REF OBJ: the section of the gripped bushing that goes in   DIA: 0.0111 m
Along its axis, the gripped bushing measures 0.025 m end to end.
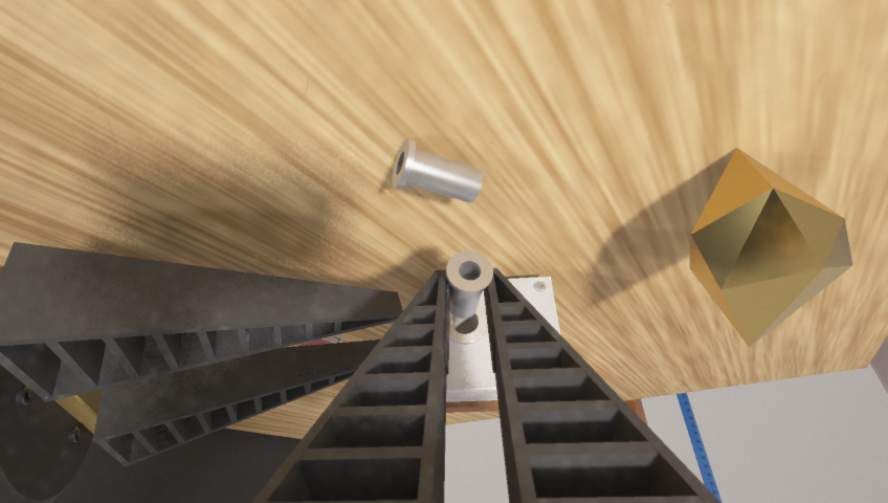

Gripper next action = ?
Swing the gripped bushing's tail end 9° to the left, pivoting on its tip. Move the gripped bushing 4.2 mm further from the camera. Then slide it straight in.

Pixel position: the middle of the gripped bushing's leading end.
[462, 304]

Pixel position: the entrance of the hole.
[465, 321]

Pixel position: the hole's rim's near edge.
[466, 334]

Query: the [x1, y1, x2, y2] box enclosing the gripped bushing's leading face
[447, 291, 477, 318]

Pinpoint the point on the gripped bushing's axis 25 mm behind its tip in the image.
[469, 270]

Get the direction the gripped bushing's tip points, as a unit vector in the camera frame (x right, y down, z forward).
[-0.06, 0.54, 0.84]

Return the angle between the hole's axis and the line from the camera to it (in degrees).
23°

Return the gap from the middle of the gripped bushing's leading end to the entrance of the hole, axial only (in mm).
26.0 mm

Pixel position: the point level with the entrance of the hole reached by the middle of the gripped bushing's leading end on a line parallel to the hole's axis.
[465, 330]

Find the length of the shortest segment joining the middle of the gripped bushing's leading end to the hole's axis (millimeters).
4.2 mm
